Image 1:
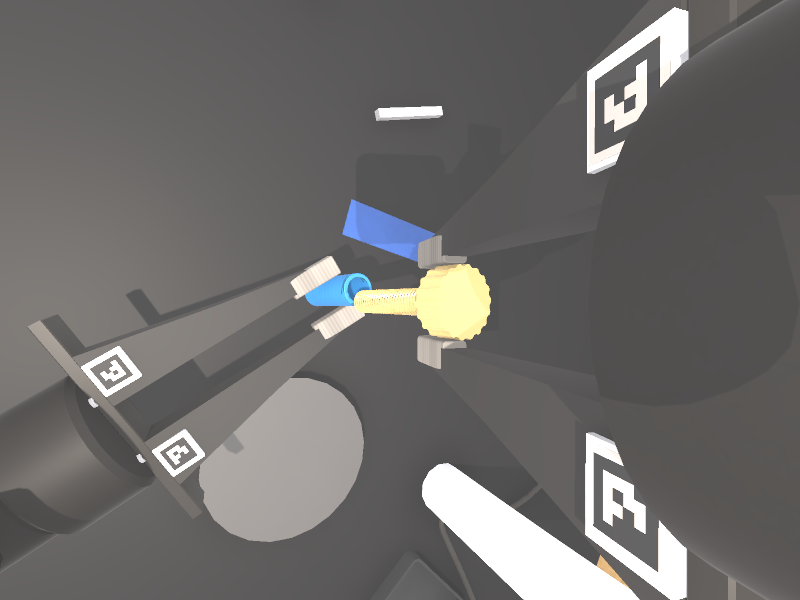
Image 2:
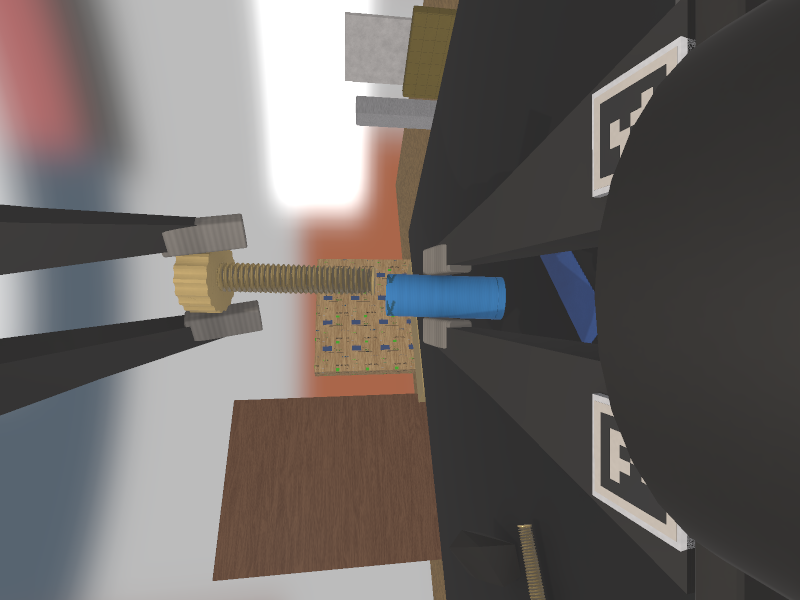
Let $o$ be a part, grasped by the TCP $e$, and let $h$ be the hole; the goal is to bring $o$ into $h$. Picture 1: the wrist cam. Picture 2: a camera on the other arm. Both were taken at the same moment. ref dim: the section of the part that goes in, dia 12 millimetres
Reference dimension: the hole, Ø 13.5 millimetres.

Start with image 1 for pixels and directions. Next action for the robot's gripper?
Shift the part 6 mm up in the image and 1 mm away from the camera. Then push it straight in.
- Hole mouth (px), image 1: (358, 289)
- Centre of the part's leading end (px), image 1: (363, 301)
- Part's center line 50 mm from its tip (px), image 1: (425, 301)
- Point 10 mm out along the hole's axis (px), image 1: (369, 288)
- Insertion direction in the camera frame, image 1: [-0.62, 0.02, 0.79]
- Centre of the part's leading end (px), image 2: (374, 281)
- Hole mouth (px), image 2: (386, 294)
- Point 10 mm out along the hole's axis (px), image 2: (362, 294)
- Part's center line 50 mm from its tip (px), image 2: (249, 277)
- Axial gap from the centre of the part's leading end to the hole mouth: 5 mm
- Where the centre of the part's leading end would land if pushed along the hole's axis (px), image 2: (386, 281)
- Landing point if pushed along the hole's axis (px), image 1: (358, 301)
